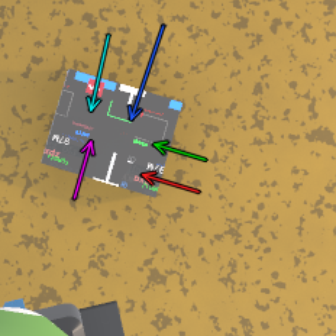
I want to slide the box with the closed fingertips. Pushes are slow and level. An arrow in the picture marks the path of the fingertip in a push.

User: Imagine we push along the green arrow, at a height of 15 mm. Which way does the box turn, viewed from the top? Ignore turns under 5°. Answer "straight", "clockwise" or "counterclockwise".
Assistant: straight
